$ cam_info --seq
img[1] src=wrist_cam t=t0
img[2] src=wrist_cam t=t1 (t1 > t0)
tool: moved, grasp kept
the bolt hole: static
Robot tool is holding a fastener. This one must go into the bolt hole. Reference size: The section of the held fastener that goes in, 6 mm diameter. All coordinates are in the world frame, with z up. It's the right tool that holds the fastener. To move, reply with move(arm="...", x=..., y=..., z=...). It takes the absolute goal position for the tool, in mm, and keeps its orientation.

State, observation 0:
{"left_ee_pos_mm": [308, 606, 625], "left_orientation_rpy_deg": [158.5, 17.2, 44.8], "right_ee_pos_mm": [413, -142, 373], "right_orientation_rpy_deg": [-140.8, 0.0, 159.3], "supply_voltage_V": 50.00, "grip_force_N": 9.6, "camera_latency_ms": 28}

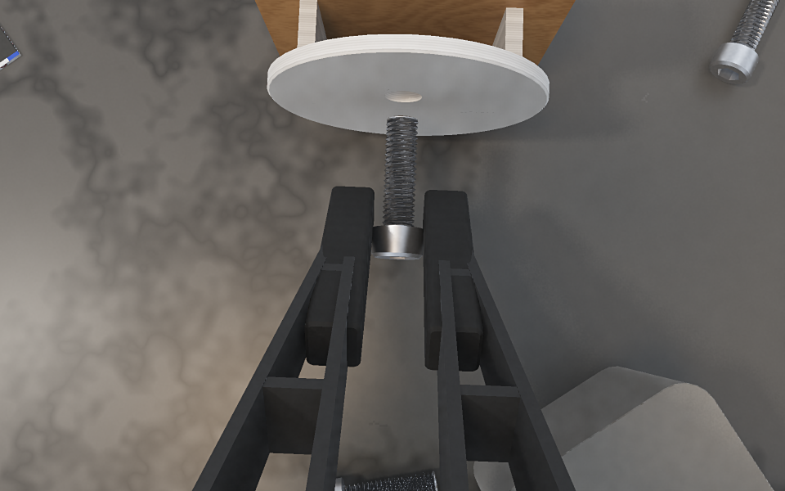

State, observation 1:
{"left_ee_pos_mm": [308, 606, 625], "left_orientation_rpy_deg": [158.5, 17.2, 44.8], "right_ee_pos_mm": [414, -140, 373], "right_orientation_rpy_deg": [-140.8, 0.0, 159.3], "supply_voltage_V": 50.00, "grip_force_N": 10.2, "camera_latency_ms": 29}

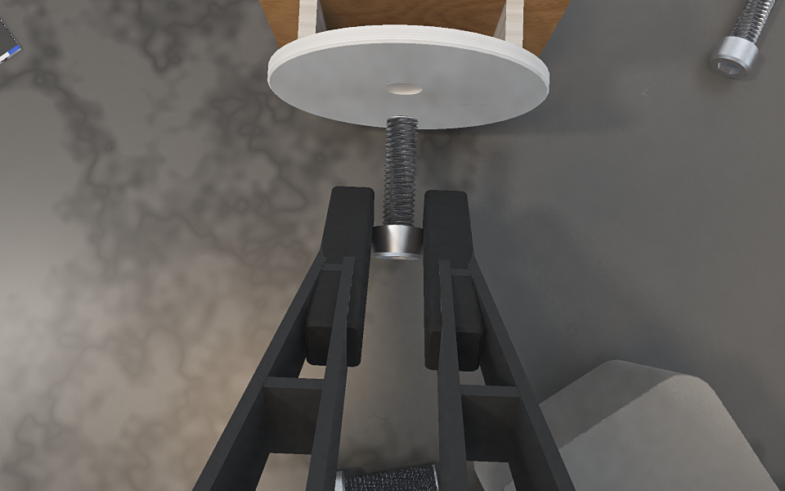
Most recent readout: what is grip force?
10.2 N
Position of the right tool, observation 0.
[413, -142, 373]
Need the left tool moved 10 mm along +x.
move(arm="left", x=318, y=606, z=625)
